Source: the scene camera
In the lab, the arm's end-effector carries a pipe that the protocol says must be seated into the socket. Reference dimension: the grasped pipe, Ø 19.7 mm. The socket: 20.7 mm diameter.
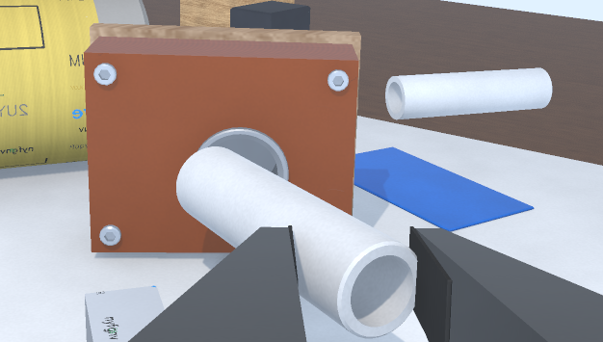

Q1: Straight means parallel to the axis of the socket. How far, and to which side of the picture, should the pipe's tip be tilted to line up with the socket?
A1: 27° to the right

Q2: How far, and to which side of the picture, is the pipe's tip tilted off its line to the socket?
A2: 27° to the left

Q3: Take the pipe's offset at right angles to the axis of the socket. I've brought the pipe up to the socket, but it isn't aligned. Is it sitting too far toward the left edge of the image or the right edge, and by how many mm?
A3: The left edge, 7 mm

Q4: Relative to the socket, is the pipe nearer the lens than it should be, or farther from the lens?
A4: Nearer

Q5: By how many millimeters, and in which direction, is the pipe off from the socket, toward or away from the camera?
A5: 1 mm toward the camera

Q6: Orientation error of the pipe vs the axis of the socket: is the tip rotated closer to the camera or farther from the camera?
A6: farther

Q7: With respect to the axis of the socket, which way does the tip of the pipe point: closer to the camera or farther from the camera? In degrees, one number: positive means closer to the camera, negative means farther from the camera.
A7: -7
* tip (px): [211, 183]
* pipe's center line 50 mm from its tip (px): [306, 242]
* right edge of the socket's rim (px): [277, 180]
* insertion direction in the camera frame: [-0.11, -0.29, 0.95]
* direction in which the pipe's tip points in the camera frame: [-0.56, -0.22, 0.80]
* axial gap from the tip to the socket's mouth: 12 mm
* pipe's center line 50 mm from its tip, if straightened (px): [196, 264]
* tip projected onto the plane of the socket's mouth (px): [214, 167]
